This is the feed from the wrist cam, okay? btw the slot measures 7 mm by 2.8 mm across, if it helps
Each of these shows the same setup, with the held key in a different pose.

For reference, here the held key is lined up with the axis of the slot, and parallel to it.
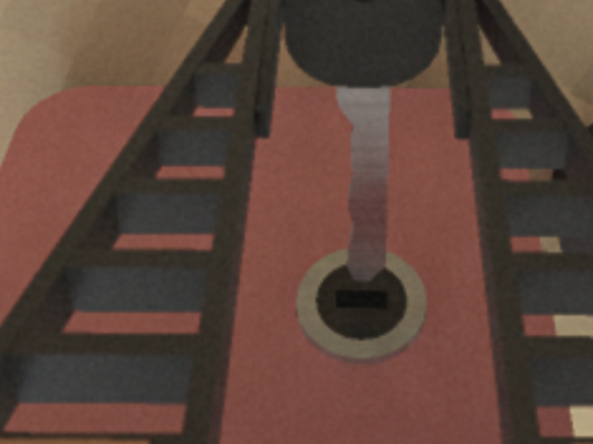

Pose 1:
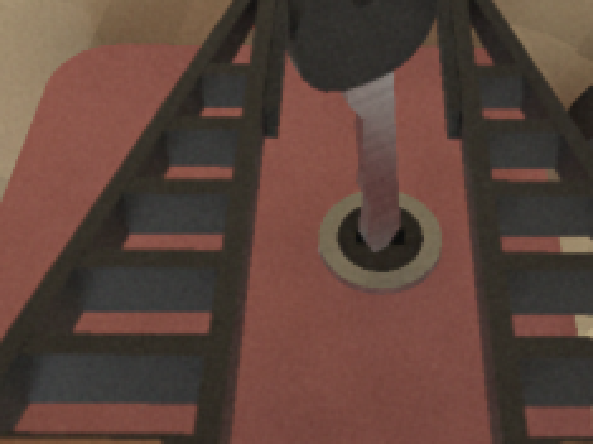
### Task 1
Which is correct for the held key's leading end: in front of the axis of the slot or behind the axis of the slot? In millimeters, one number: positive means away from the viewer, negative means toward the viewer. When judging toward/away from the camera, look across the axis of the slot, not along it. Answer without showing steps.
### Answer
-4.8

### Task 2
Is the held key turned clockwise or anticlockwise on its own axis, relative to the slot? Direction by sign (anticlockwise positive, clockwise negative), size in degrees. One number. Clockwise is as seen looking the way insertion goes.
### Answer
+28

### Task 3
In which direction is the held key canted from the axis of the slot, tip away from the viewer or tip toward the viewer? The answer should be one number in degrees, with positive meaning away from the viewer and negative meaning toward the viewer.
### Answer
+6

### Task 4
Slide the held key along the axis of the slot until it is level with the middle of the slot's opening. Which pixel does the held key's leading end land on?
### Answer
(376, 263)

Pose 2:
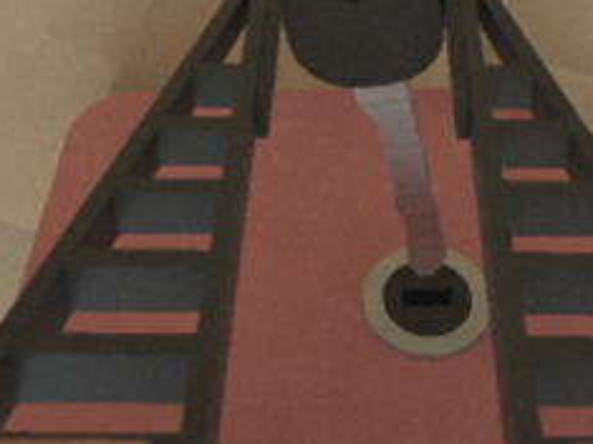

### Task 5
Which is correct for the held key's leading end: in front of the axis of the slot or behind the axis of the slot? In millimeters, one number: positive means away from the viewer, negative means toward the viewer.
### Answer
-1.3

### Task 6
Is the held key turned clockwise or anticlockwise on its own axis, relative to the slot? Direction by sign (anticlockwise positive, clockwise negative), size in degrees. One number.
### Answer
-3

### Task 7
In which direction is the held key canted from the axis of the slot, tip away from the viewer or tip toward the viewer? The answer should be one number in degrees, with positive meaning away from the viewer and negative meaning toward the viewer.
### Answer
+1

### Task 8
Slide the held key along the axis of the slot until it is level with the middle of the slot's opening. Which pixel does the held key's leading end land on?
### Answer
(424, 305)

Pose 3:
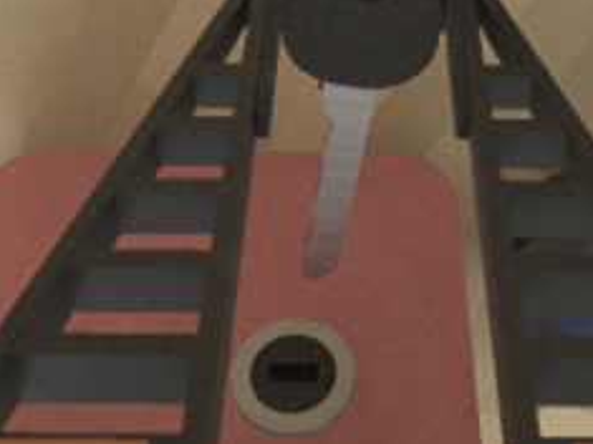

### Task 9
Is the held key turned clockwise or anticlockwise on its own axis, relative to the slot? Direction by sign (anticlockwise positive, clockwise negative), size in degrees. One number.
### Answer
0

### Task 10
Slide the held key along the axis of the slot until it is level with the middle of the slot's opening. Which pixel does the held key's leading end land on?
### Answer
(314, 372)

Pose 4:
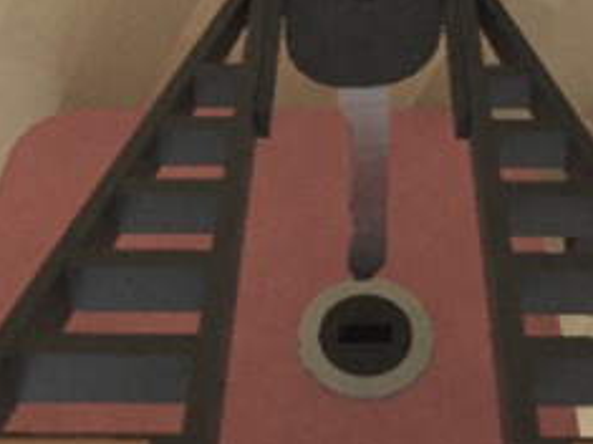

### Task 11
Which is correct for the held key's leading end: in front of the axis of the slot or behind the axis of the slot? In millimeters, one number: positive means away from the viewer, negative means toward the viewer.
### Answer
+5.8

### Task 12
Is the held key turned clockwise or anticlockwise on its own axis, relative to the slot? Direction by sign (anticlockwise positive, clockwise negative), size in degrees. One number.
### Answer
+6

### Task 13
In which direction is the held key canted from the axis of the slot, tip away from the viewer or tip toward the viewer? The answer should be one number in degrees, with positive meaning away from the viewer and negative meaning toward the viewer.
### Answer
0

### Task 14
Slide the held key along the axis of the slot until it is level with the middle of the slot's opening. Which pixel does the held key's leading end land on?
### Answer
(361, 296)

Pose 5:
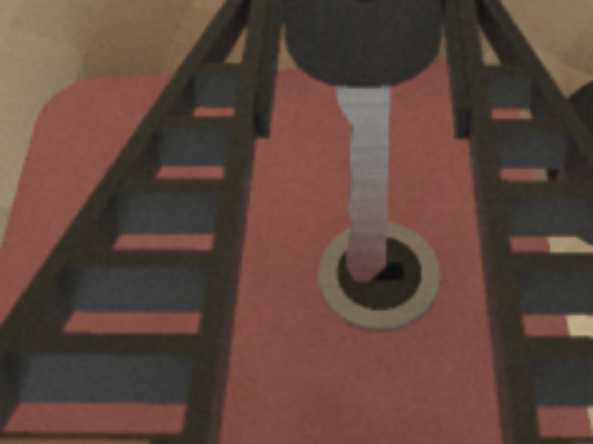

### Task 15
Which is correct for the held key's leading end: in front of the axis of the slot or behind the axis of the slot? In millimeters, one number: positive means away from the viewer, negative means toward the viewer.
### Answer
-8.6

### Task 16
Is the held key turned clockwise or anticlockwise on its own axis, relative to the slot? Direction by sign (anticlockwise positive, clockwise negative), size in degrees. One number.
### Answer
-3

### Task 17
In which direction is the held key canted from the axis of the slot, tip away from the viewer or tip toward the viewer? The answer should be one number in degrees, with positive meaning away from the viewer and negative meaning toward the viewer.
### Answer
-4

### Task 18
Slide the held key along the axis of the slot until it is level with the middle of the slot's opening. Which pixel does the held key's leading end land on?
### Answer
(362, 326)

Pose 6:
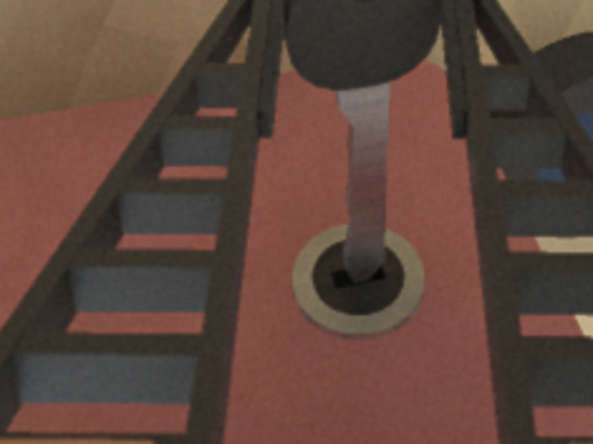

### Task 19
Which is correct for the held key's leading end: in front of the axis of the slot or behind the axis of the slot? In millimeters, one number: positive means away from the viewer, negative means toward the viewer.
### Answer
0.0

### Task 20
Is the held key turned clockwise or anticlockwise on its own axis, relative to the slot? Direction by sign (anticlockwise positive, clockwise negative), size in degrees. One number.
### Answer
0

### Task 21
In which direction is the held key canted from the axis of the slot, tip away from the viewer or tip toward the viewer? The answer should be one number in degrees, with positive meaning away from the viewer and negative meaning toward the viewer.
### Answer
0

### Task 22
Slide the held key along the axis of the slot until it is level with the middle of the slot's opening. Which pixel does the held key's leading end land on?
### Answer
(358, 275)

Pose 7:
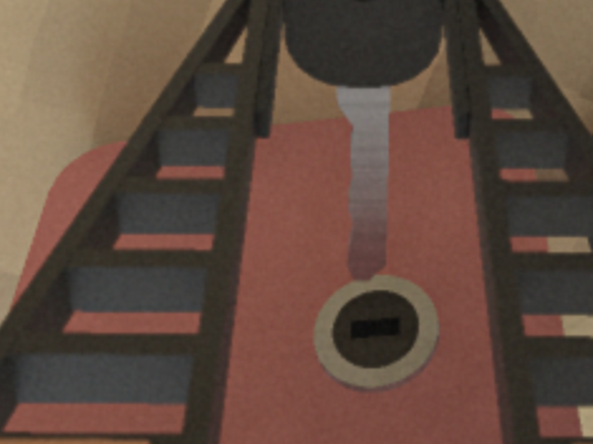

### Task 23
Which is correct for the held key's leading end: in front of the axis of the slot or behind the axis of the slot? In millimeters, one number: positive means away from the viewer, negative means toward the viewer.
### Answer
-1.5

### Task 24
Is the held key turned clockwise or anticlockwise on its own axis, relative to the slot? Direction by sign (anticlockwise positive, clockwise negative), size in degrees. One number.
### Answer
0

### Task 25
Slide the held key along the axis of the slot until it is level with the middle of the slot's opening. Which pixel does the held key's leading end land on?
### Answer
(375, 337)
